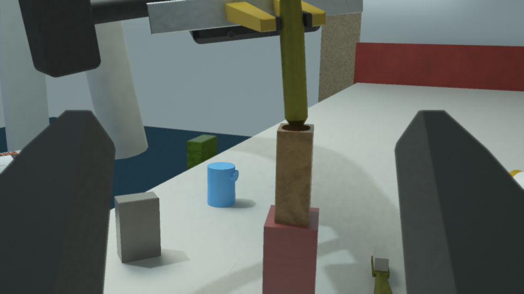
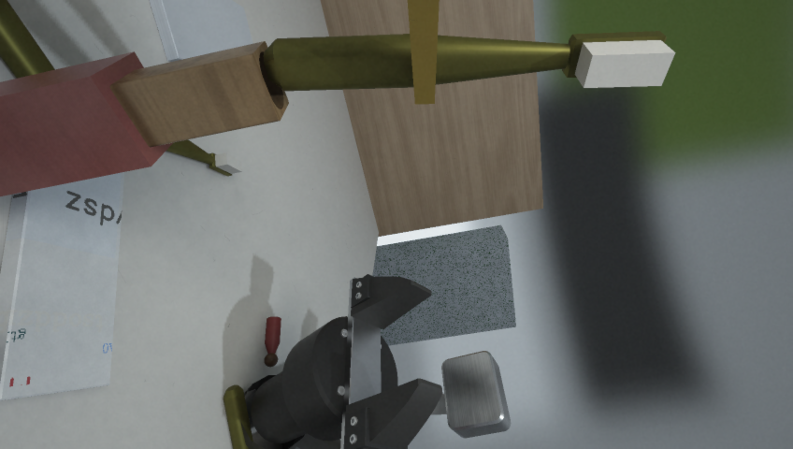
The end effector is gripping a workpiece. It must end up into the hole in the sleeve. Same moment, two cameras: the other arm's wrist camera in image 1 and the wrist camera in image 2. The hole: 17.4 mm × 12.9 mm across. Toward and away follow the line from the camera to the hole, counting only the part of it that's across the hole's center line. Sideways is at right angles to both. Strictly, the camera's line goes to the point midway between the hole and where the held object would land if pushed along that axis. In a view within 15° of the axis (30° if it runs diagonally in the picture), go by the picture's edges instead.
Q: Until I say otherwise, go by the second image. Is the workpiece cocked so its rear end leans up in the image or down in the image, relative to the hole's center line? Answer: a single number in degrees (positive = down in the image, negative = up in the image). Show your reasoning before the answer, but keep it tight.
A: Leading end at [269, 66]
50 mm back along its center line: [434, 60]
If it were straight, that would be at [431, 30]
The difference has a component of 29.7 px down in the image
At about 3.7 px/mm, that's 29.7 / 3.7 = 8.0 mm
Its rear end leans asin(8.0 / 50) = 9° that way, so its leading end points up in the image
Answer: 9
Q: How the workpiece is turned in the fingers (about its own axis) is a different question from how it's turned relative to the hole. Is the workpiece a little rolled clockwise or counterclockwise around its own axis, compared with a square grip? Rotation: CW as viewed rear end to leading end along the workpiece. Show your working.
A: Across its leading end, its midline runs from [264, 50] to [273, 80]
Square in the fingers, that would run from [263, 52] to [274, 78]
So it's rolled about 14° clockwise
Answer: clockwise
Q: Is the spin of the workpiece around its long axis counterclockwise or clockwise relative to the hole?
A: counterclockwise
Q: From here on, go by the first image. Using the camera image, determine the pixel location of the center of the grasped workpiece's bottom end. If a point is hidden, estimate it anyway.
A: [296, 123]
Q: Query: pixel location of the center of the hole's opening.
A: [296, 127]
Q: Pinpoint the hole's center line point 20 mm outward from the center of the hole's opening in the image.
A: [297, 83]
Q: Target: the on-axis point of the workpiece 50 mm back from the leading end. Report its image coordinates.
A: [290, 14]
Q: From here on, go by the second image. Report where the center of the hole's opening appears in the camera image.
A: [272, 81]
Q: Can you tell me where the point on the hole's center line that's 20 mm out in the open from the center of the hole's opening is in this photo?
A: [334, 67]
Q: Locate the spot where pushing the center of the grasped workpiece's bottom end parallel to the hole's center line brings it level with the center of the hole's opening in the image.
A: [266, 66]
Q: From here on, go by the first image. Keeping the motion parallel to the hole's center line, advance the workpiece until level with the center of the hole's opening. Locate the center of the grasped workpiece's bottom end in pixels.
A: [296, 125]
